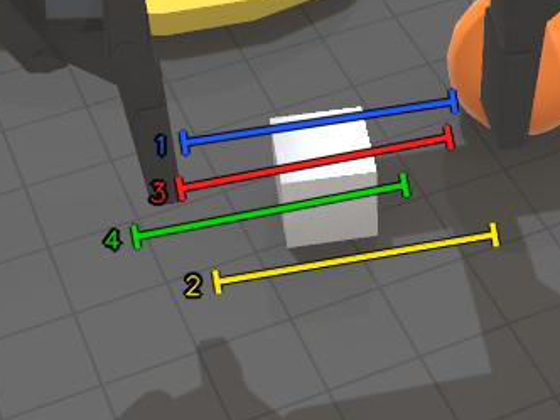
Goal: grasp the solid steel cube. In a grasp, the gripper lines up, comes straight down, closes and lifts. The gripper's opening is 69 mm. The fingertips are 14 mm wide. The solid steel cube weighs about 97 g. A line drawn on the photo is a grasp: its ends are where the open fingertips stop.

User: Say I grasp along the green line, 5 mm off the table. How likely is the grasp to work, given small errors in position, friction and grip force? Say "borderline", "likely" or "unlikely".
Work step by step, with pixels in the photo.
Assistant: Open fingertips: (135, 236) and (404, 185)
Way in: clear.
The fingers overlap it by 18 mm from their tips.
Width at the pads: 22 mm
Once gripped, the pads press on it head-on.
Weight: about 97 g
Center of mass: (324, 177), 2 mm horizontally from the middle of where it's gripped
The pads can hold that.
Answer: likely
